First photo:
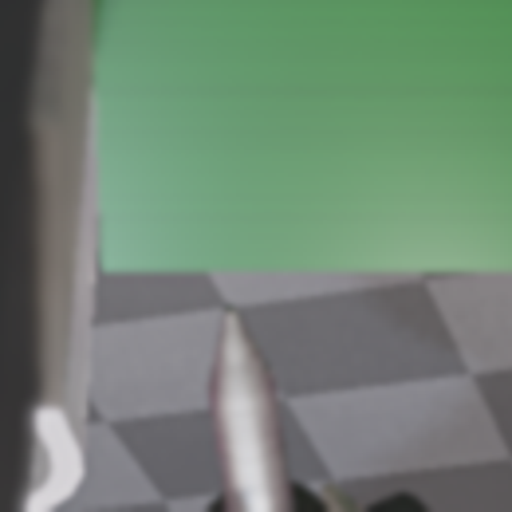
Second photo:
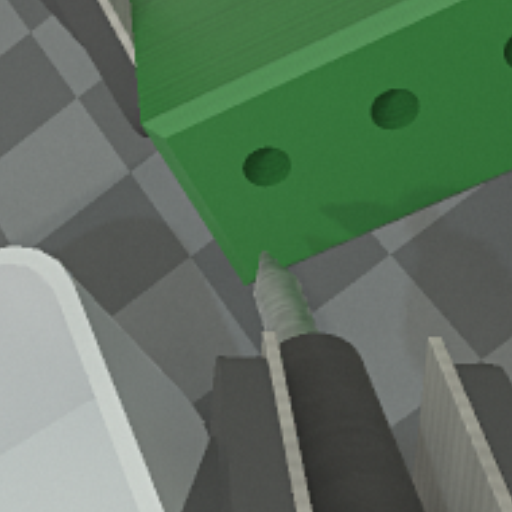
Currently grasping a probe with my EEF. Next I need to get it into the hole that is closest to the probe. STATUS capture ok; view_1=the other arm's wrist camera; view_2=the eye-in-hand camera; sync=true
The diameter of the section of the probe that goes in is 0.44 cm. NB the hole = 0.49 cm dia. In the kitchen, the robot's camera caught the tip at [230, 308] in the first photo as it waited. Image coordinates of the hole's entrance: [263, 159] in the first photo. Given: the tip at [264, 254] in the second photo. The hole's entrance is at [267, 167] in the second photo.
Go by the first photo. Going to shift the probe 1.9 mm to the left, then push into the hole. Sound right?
Not yet. That move goes the wrong way. Tilt the probe's tail end 7° to the left and 4° further from the camera, pivoting on its tip. Move the probe 1.9 mm to the right. Then slide it straight in.
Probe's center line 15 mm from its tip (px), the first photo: [255, 478]
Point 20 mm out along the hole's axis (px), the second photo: [291, 293]
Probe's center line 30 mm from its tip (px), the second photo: [334, 450]
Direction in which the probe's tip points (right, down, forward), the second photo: [-0.10, -0.51, 0.85]
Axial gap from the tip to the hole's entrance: 13.0 mm
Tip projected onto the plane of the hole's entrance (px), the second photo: [249, 174]
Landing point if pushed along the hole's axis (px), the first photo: [230, 159]
